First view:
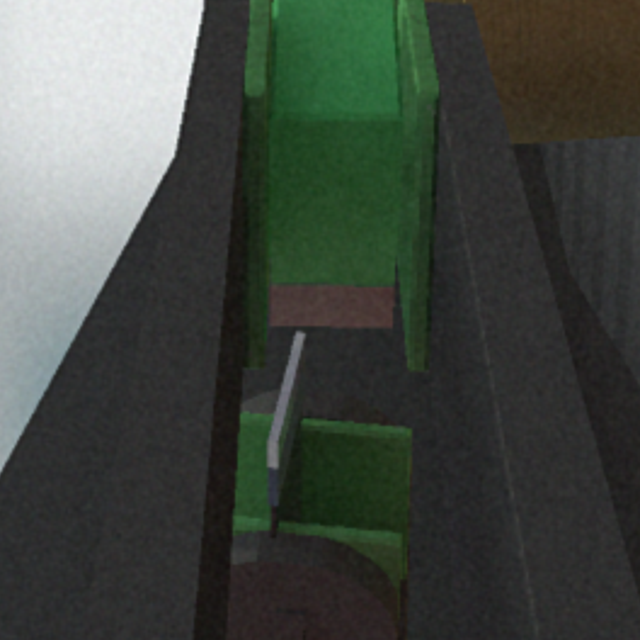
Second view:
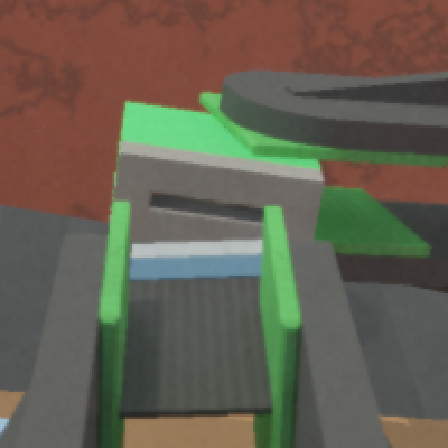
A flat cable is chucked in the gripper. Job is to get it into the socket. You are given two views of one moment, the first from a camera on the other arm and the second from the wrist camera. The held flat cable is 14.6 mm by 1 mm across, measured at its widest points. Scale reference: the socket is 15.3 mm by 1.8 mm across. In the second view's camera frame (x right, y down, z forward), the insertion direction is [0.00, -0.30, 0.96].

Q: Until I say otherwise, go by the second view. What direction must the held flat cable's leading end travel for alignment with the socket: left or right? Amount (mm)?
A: Right, 1.5 mm

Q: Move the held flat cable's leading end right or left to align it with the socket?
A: Right

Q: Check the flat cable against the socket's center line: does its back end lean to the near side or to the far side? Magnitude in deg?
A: 0.0°

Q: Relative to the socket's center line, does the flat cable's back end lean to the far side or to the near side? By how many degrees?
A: 0.0°

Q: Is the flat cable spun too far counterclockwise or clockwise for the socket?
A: Counterclockwise

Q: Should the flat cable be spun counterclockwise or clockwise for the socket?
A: Clockwise

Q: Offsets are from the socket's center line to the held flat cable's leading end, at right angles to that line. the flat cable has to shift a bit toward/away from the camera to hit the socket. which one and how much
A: away, 4.4 mm

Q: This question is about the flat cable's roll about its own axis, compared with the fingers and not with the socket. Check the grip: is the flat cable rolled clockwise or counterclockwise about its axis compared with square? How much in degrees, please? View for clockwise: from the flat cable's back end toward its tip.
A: Counterclockwise, 3.7°
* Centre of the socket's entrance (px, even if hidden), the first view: (330, 227)
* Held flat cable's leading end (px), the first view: (287, 385)
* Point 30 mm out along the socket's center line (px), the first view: (325, 438)
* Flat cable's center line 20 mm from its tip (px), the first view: (286, 507)
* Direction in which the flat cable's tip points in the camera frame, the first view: [0.00, -0.80, -0.59]
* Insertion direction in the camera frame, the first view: [0.00, -0.80, -0.59]
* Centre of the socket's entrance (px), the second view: (215, 209)
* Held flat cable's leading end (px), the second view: (203, 246)
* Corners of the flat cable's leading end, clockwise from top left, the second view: (132, 244), (275, 239), (275, 248), (132, 253)
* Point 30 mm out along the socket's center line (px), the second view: (222, 304)
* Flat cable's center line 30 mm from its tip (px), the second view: (209, 366)
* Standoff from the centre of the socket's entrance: 24.7 mm
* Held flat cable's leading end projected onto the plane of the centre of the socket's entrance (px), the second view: (200, 175)
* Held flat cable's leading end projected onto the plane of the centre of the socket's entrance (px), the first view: (288, 209)

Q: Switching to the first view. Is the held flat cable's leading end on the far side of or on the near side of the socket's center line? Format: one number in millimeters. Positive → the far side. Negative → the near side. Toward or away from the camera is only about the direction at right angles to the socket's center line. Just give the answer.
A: 2.4
